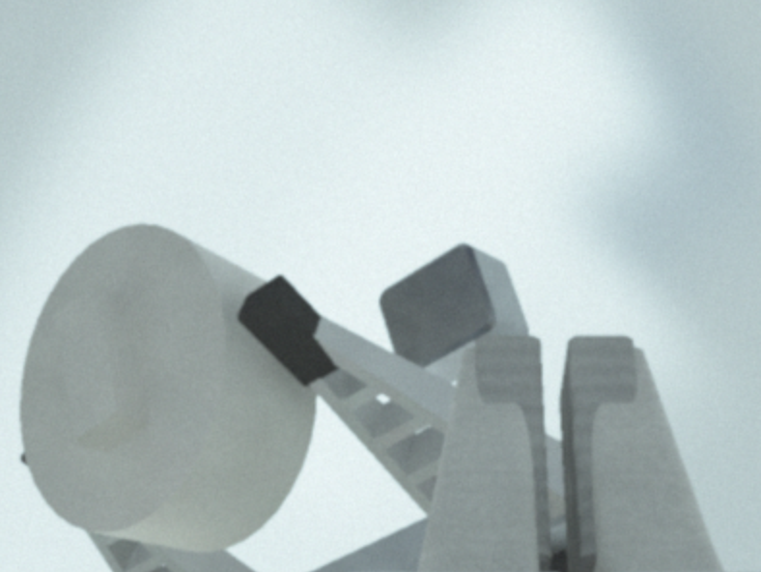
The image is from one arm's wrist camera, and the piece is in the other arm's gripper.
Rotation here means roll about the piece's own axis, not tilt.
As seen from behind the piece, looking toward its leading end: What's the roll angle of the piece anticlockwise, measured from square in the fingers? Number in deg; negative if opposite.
-5

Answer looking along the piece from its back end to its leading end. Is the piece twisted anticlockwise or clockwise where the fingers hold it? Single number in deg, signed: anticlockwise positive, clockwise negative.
-5

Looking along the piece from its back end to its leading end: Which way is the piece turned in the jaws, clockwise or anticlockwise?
clockwise

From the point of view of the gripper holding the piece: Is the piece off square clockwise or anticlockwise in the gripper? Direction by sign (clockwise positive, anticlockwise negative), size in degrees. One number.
5
